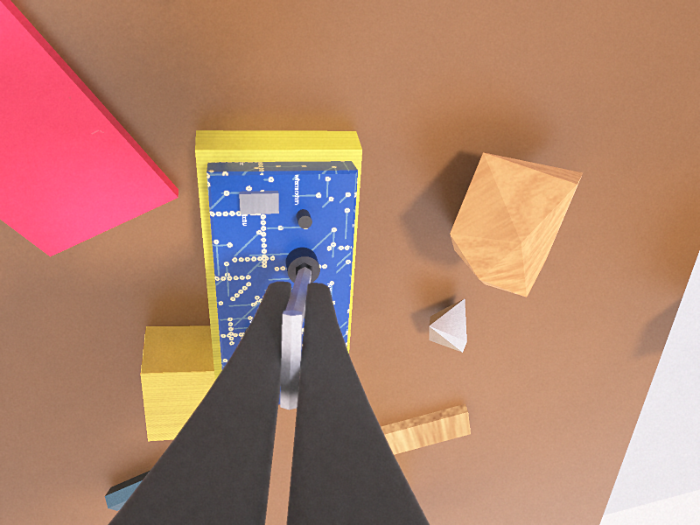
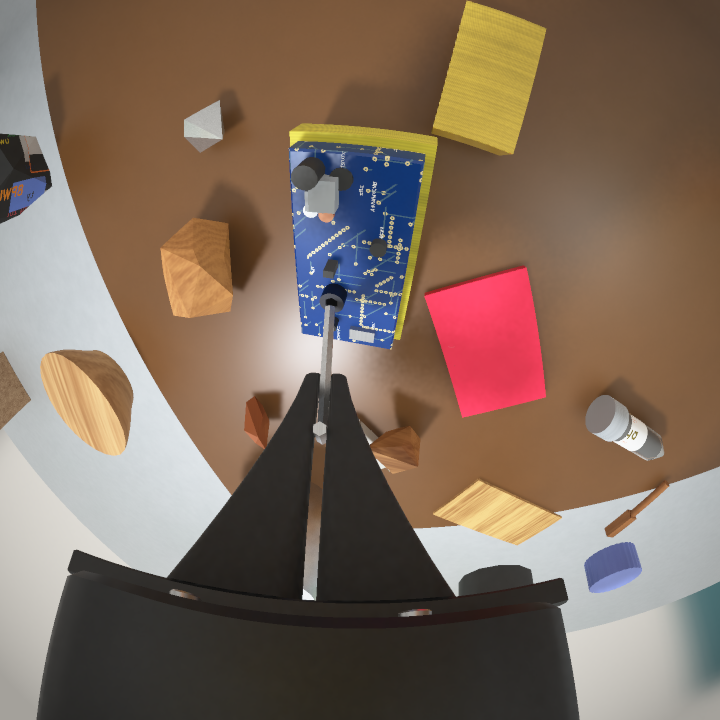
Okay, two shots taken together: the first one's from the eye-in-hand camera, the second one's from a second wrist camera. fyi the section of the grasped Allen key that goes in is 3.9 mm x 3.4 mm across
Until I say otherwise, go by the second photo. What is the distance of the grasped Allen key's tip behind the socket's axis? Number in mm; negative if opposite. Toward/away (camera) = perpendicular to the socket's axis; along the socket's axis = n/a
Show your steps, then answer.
The second photo: tip at [330, 307], socket at [331, 303]
The first photo: tip at [304, 273], socket at [304, 271]
Let g be the gap along the axis, d the offset away from the second photo's camera, and s the offset to the right in the second photo
s ≈ 0.1 mm
In the second photo it looks 1.5 mm out along the axis: 0.69 g + 0.72 d = 1.5
In the first photo it looks 0.8 mm out along the axis: 0.49 g - 0.76 d - 0.42 s = 0.8
Solving: g = 2.0 mm, d = 0.2 mm
Answer: 0.2
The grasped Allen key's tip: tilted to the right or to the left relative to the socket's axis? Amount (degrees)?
14° left
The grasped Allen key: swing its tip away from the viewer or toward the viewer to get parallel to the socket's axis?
away
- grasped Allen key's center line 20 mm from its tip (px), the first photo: [300, 291]
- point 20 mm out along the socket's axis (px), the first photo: [314, 312]
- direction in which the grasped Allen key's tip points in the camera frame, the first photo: [-0.04, -0.18, 0.98]
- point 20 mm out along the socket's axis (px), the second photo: [316, 345]
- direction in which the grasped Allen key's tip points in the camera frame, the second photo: [0.02, -0.93, 0.36]
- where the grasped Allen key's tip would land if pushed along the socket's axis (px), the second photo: [331, 303]
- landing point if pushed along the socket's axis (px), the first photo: [304, 270]
